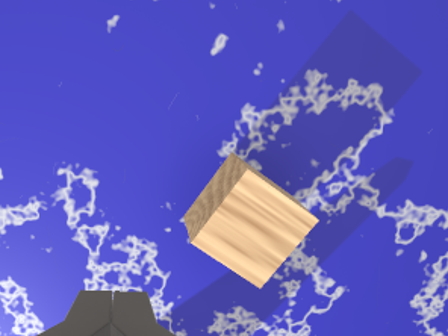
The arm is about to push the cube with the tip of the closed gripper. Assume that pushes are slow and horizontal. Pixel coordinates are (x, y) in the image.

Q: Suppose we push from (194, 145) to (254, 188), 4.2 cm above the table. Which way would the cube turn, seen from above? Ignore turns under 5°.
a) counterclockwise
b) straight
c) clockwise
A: c

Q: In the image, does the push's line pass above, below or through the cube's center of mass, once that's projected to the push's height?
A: Above it

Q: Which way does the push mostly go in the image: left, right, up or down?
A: right
